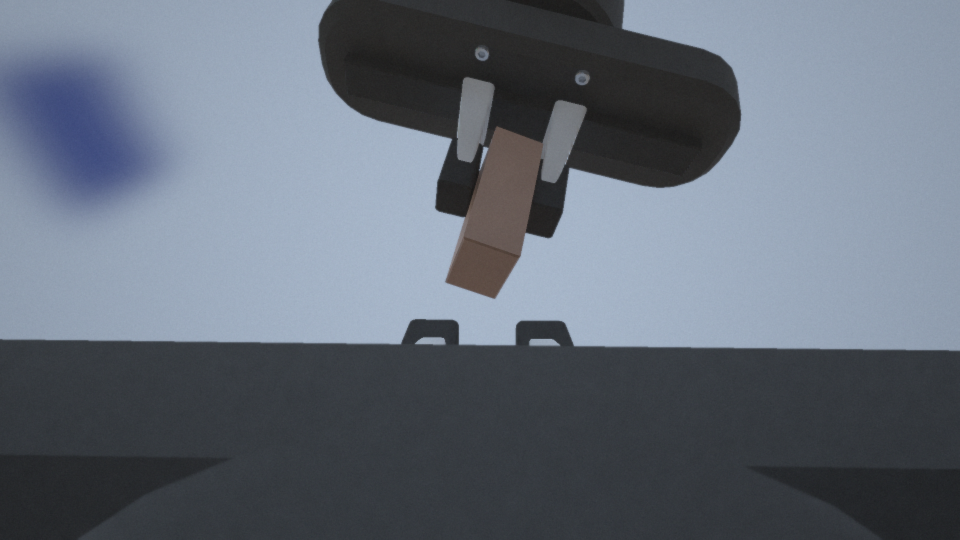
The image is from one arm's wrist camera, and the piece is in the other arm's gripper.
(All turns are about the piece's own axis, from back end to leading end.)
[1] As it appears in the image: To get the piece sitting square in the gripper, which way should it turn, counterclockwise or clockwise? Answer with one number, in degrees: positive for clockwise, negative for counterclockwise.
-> -7.5
